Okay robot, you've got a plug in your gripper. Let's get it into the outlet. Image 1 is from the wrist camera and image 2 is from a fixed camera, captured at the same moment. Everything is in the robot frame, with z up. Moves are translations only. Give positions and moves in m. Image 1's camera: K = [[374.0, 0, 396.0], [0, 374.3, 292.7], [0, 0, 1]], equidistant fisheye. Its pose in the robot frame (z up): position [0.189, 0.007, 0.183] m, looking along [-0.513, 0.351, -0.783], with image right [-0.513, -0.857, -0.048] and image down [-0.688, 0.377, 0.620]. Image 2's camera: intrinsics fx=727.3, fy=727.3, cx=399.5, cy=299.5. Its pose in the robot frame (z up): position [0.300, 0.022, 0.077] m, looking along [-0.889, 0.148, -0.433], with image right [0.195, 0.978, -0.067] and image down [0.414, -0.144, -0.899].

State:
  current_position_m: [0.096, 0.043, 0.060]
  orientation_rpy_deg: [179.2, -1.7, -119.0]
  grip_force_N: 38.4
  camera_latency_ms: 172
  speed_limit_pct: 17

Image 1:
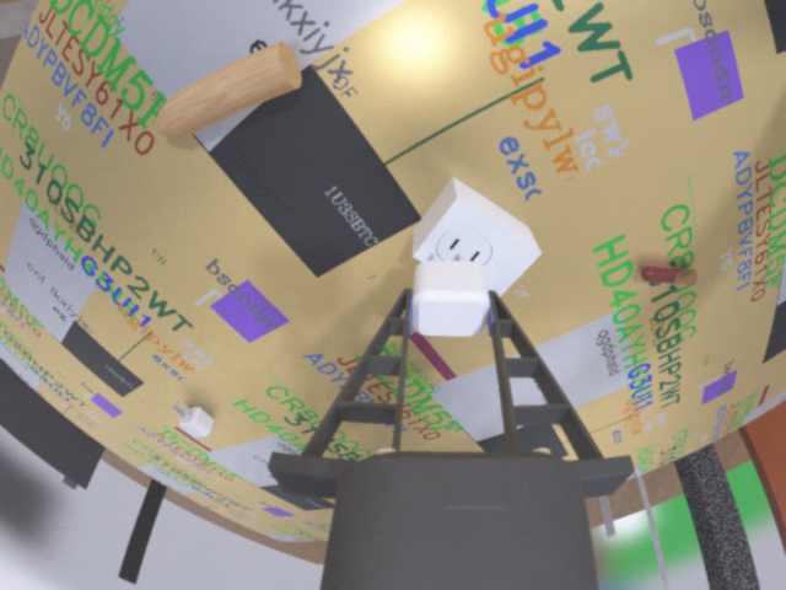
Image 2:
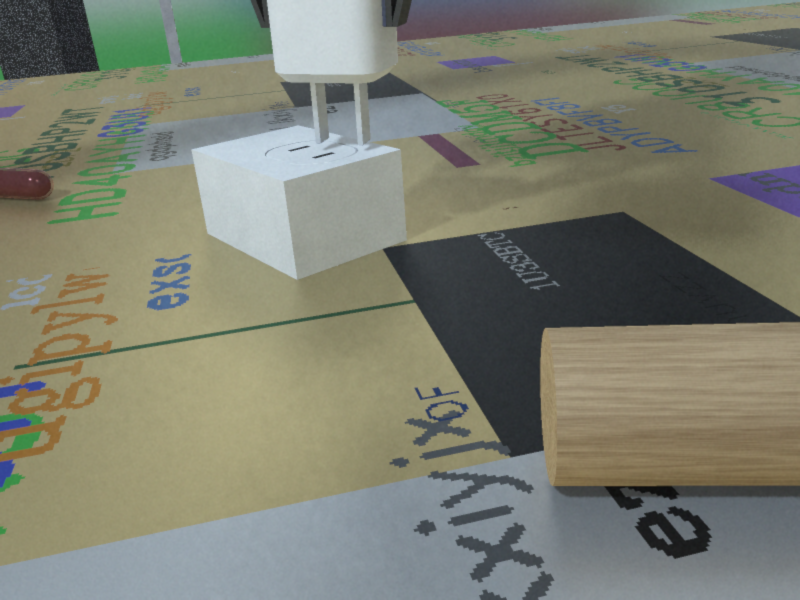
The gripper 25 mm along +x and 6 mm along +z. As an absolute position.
[0.121, 0.043, 0.066]

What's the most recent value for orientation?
[179.2, -1.7, -119.0]
